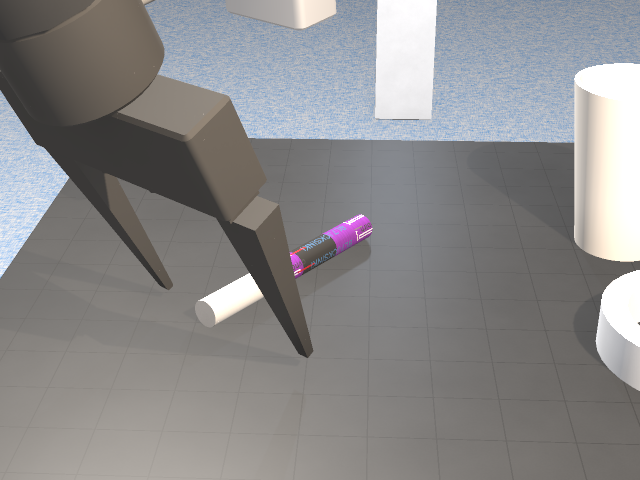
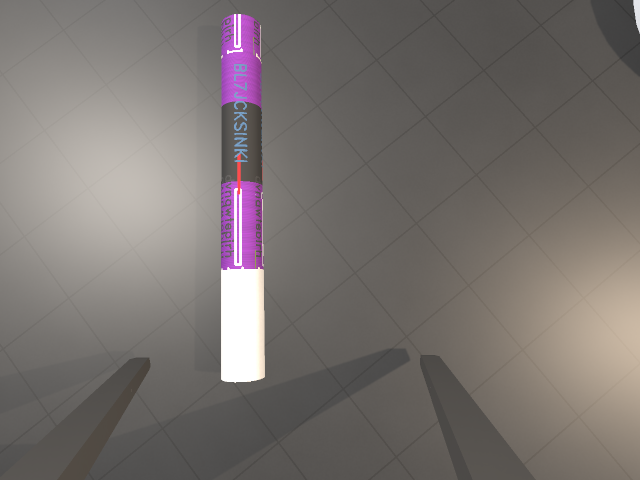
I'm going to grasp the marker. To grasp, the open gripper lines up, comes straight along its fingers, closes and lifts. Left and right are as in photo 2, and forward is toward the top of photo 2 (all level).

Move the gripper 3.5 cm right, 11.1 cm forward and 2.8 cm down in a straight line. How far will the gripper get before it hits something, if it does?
About 3.4 cm
